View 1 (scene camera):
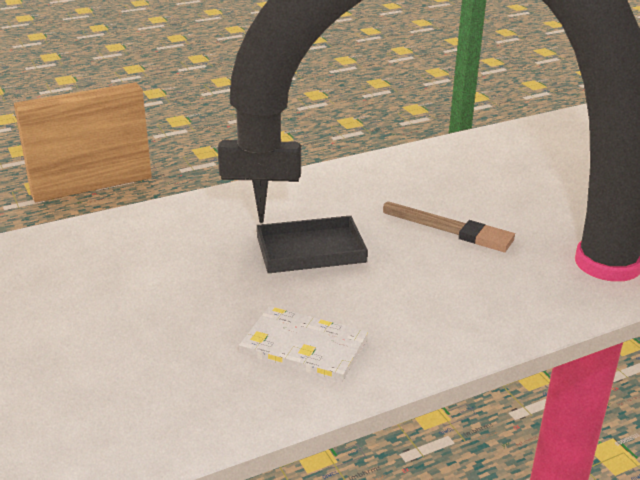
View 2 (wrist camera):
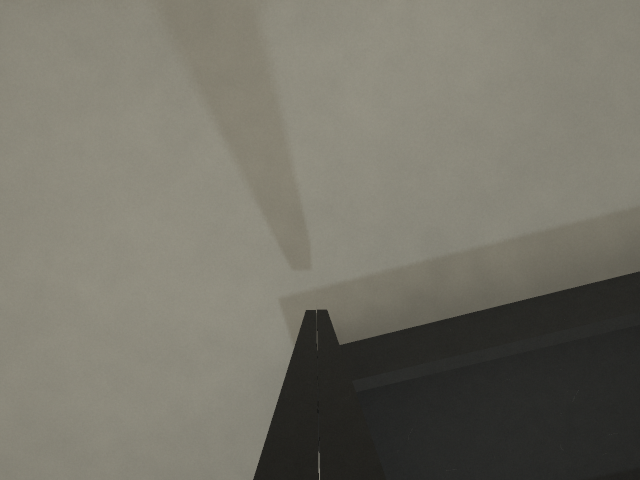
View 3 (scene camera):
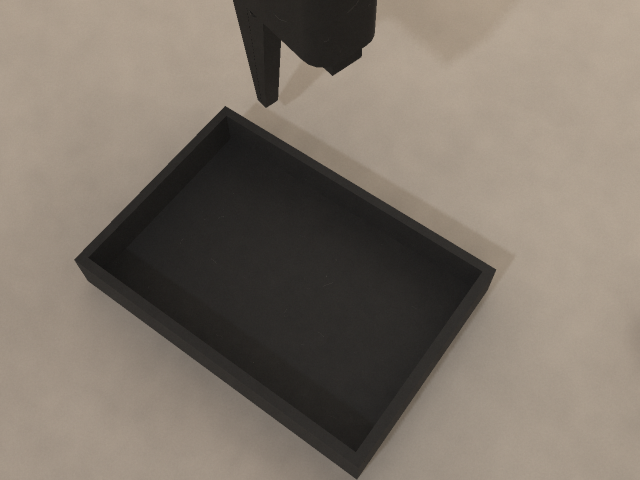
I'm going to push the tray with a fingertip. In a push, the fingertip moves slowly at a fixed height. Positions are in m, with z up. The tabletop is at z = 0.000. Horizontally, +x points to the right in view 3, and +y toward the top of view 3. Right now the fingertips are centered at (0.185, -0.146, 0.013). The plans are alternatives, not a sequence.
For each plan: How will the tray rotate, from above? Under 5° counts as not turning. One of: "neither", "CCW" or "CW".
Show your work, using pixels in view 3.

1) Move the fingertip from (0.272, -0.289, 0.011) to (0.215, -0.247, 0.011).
Center of mass: (285, 279)
Path: (488, 404) to (335, 302)
Looking along the push, its line passes 0.002 m right of the center of mass.
That leaves almost no lever to turn it.
Answer: neither

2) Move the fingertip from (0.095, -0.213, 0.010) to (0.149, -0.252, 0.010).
Center of mass: (285, 279)
Path: (54, 230) to (170, 315)
Looking along the push, its line passes 0.041 m right of the center of mass.
Pushing on the right turns it counterclockwise.
Answer: CCW

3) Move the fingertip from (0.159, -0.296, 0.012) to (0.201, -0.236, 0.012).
Center of mass: (285, 279)
Path: (186, 424) to (300, 276)
Looking along the push, its line passes 0.006 m right of the center of mass.
Pushing on the right turns it counterclockwise.
Answer: CCW

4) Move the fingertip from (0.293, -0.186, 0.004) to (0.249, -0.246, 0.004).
Center of mass: (285, 279)
Path: (508, 182) to (418, 305)
Looking along the push, its line passes 0.051 m left of the center of mass.
Pushing on the left turns it clockwise.
Answer: CW

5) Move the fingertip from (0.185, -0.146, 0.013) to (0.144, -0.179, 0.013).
Center of mass: (285, 279)
Path: (268, 101) to (174, 161)
Looking along the push, its line passes 0.074 m right of the center of mass.
Pushing on the right turns it counterclockwise.
Answer: CCW

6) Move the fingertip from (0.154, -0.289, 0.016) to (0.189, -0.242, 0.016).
Center of mass: (285, 279)
Path: (173, 402) to (270, 286)
The line of the push goes through the center of mass.
That leaves almost no lever to turn it.
Answer: neither

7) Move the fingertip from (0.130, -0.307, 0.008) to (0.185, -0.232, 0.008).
Center of mass: (285, 279)
Path: (108, 455) to (263, 272)
Looking along the push, its line passes 0.009 m left of the center of mass.
Pushing on the left turns it clockwise.
Answer: CW

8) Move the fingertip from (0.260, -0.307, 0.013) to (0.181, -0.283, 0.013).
Center of mass: (285, 279)
Path: (462, 453) to (247, 388)
Looking along the push, its line passes 0.050 m left of the center of mass.
Pushing on the left turns it clockwise.
Answer: CW
